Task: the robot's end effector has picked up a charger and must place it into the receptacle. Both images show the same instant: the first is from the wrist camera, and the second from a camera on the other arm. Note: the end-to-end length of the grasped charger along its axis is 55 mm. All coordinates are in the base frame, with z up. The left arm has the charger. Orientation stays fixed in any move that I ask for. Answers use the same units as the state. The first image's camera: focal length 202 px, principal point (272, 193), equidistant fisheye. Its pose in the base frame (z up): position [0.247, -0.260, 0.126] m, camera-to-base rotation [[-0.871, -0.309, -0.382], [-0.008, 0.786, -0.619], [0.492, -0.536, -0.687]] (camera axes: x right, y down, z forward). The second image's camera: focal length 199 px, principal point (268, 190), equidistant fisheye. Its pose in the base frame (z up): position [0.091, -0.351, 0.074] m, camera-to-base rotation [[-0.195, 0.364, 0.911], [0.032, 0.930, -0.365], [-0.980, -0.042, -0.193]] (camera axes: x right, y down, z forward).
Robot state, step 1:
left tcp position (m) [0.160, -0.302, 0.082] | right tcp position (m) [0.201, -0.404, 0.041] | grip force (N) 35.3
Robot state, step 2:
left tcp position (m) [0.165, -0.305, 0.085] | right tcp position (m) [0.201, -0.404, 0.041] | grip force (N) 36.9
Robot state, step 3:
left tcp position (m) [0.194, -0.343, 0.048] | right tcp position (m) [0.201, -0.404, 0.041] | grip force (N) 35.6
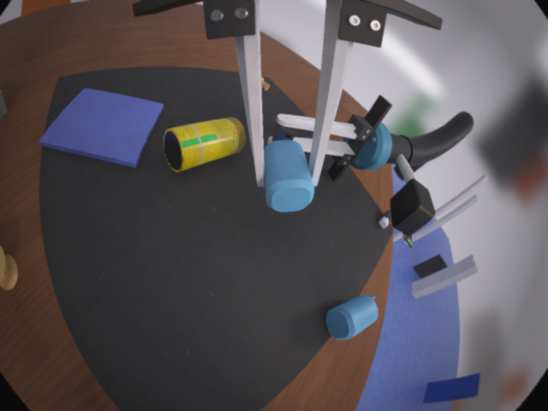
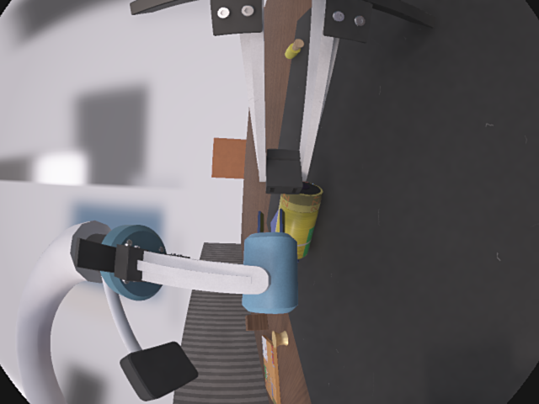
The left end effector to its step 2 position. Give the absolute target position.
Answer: [0.165, -0.305, 0.085]
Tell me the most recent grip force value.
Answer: 35.6 N
